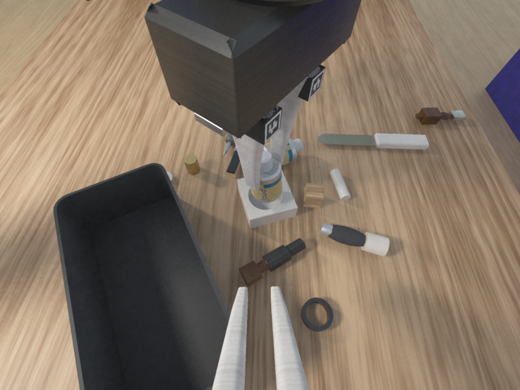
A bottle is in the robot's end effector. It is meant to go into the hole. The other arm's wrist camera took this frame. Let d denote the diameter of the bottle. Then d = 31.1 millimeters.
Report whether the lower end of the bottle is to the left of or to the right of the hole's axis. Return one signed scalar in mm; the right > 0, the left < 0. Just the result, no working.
1.5

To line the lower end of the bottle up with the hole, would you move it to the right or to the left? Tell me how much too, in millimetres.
1.5 mm left

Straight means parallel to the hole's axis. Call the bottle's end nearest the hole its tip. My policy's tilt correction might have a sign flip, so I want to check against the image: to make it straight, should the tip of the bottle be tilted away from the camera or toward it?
The tip should be tilted away from the camera.

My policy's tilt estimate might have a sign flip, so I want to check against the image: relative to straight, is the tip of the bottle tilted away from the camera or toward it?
The tip is tilted toward the camera.

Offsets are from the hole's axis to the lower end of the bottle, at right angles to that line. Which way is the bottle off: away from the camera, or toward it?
toward

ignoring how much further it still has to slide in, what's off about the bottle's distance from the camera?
it's too close
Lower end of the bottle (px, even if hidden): (267, 191)
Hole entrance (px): (265, 194)
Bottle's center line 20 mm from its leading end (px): (265, 178)
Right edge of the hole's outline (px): (282, 195)
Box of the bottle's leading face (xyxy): [253, 181, 280, 202]
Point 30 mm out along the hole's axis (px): (266, 178)
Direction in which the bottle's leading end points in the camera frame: [0.10, 0.61, 0.79]
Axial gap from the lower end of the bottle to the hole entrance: 10.3 mm
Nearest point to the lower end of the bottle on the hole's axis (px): (265, 189)
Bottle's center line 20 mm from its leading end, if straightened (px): (267, 179)
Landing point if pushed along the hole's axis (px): (266, 196)
